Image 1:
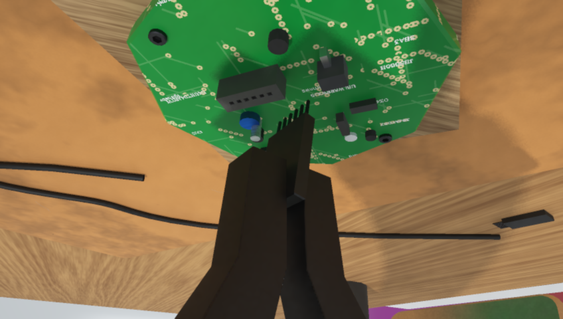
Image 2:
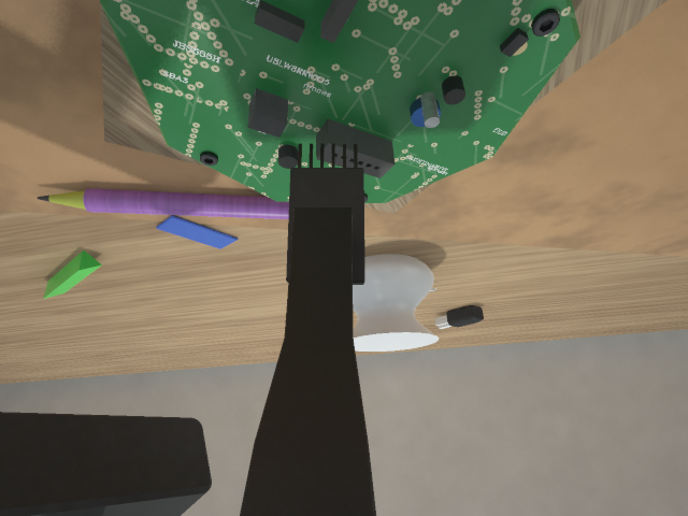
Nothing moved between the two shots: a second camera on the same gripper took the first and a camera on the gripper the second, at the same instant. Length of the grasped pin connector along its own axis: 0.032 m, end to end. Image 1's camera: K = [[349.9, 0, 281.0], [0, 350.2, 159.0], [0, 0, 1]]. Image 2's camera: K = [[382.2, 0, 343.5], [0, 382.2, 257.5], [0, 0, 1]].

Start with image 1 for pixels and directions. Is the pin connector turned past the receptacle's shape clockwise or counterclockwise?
counterclockwise

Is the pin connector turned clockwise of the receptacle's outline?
No.

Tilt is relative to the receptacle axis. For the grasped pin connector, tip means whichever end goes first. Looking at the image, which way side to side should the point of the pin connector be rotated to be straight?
Left

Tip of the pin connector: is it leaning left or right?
Right.

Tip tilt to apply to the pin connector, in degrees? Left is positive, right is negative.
+5.9°

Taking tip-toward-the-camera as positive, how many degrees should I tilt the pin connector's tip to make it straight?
7.4 degrees

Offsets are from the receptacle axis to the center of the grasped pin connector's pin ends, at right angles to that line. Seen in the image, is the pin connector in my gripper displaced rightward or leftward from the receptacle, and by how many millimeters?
Rightward, 13.1 mm

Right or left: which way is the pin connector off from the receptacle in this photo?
It's off to the right.

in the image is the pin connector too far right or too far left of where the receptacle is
too far right
